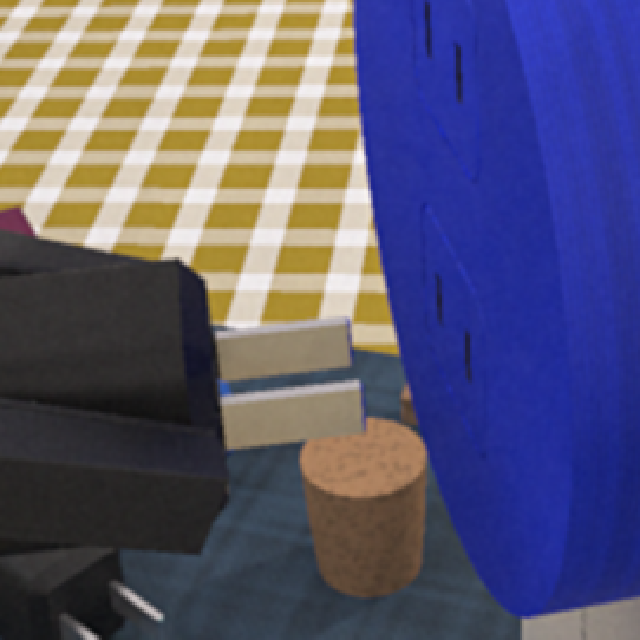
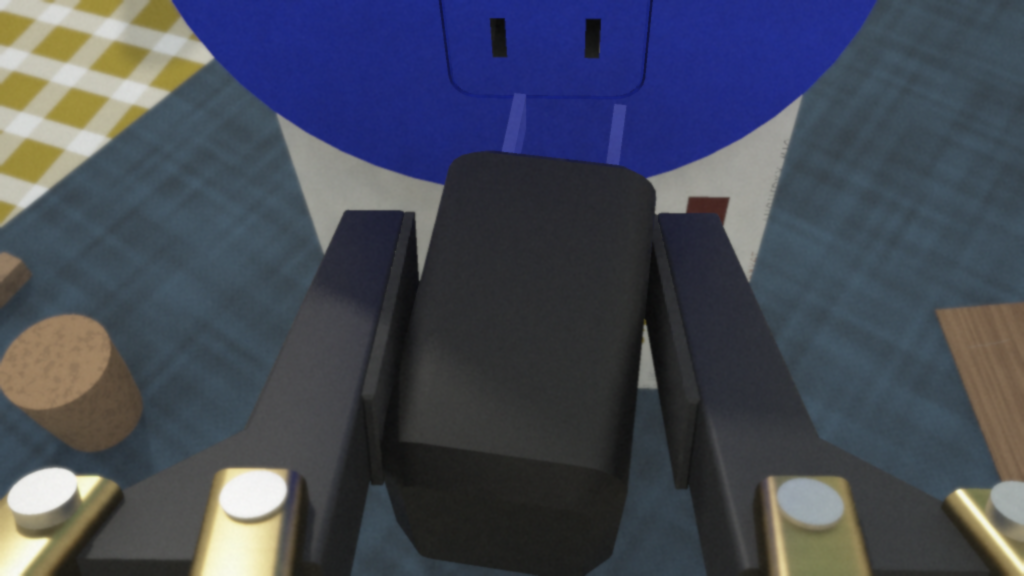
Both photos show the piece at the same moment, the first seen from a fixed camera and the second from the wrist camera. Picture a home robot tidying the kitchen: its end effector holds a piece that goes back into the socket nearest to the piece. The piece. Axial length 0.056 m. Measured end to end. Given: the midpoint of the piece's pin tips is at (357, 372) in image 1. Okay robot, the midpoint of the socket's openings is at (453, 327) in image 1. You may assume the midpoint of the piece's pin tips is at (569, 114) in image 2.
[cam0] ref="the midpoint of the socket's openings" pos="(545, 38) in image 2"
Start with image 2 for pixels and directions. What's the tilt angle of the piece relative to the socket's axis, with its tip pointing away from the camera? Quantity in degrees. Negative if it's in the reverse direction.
-1.0

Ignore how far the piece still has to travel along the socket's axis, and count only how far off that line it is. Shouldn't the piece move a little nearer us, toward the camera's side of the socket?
Yes

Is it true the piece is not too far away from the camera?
No

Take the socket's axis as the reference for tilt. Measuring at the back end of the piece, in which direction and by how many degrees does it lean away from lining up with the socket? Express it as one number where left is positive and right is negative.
+5.8°

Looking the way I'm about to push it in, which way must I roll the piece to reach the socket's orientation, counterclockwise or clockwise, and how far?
Counterclockwise, 2.0°.

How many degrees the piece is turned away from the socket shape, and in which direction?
2.0° clockwise

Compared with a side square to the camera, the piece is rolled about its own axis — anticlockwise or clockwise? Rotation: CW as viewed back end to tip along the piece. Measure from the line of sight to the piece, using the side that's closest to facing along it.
anticlockwise
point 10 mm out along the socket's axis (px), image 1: (371, 340)
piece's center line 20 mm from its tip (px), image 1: (186, 393)
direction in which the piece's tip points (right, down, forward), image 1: [0.99, -0.11, 0.04]
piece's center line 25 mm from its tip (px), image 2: (542, 272)
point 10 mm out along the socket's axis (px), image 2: (542, 90)
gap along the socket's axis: 12.5 mm
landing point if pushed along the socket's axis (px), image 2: (571, 48)
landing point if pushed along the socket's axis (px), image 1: (461, 355)

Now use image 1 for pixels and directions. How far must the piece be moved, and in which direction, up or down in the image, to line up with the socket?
3.4 mm up

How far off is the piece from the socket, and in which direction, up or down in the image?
3.4 mm down

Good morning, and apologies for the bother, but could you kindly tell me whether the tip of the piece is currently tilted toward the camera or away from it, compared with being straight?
Toward

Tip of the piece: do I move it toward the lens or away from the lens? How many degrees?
Away from the lens, 5.2°
